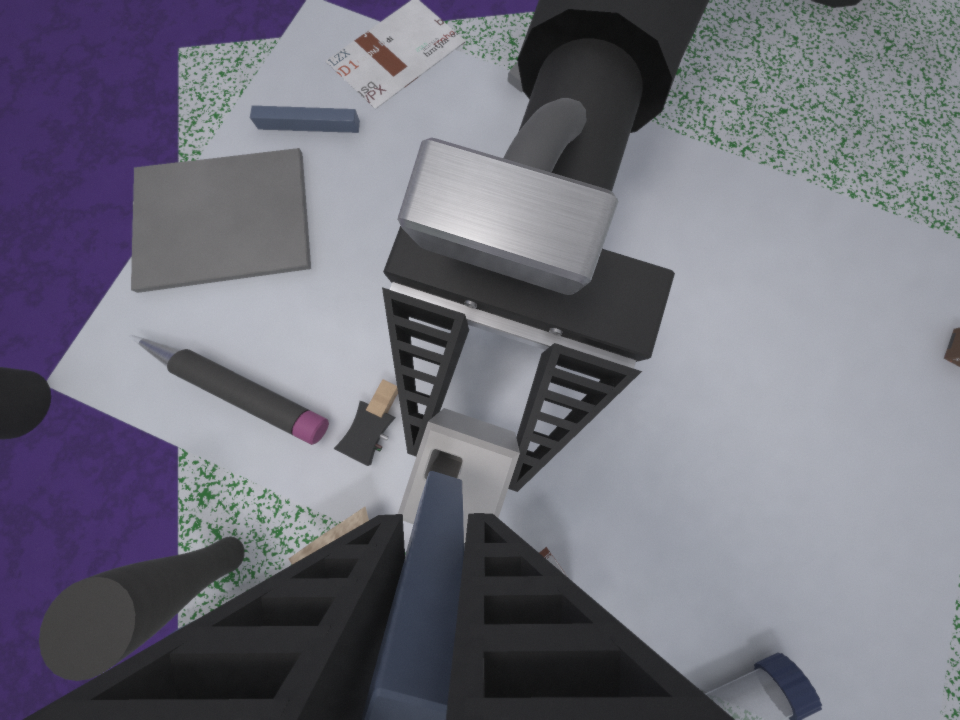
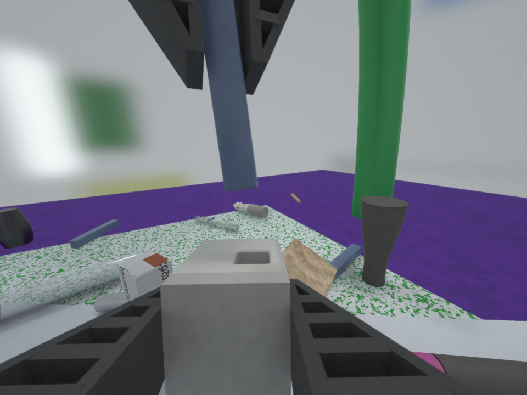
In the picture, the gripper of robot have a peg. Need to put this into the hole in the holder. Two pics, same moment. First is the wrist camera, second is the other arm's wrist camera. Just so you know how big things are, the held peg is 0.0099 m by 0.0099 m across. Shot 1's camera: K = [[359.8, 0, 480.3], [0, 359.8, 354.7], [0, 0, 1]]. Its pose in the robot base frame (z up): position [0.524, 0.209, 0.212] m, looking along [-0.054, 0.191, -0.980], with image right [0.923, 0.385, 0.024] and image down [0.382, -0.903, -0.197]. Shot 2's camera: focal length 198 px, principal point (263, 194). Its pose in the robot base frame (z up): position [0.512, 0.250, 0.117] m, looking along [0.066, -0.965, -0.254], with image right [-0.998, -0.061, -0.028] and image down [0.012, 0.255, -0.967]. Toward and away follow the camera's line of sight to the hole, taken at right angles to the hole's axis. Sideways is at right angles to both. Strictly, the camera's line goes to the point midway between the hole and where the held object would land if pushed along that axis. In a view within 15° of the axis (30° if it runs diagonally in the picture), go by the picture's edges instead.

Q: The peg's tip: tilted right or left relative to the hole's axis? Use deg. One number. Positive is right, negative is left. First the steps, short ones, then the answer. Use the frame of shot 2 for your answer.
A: Tip at (242, 189)
50 mm back along its center line: (219, 22)
If it were straight, that would be at (239, 24)
The difference has a component of 19.2 px left
At about 3.37 px/mm, that's 19.2 / 3.37 = 5.7 mm
Its tail end leans asin(5.7 / 50) = 7° that way, so its tip points right
So: 7
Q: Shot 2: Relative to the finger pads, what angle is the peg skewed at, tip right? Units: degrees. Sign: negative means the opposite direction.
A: 4
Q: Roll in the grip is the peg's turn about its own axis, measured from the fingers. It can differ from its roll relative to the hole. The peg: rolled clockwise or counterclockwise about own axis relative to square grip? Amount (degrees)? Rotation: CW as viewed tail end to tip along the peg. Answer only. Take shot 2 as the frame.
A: clockwise, 19 deg
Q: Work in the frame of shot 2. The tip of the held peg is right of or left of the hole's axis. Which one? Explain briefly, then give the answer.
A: Tip at (242, 189), hole at (252, 256)
Gap along the axis ≈ 22.4 mm
Pushed straight in, it lands at (244, 258)
Its miss has a component of 8.5 px left
Scale that way ≈ 3.06 px/mm
Offset = 8.5 / 3.06 = 2.8 mm
So: left
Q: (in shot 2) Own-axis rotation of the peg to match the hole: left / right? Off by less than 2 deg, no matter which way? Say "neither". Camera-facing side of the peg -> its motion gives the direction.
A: neither
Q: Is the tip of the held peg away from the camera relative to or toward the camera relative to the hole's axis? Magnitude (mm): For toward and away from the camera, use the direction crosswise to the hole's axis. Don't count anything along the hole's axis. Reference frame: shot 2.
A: toward, 1.1 mm
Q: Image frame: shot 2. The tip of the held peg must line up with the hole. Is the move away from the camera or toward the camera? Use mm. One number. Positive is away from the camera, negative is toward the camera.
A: 1.1
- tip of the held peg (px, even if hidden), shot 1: (441, 491)
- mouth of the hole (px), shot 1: (443, 469)
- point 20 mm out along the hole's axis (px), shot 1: (432, 489)
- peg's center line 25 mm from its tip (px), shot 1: (435, 534)
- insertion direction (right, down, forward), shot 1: [0.05, 0.02, 1.00]
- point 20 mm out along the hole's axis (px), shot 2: (251, 196)
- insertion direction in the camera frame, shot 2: [0.02, 1.00, 0.06]
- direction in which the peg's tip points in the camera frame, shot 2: [0.13, 0.99, 0.08]
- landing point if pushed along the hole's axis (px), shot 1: (451, 468)
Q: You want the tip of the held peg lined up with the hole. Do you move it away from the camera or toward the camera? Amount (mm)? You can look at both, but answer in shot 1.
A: away, 1.6 mm
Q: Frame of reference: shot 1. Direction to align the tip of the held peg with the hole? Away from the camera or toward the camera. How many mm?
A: away, 1.6 mm
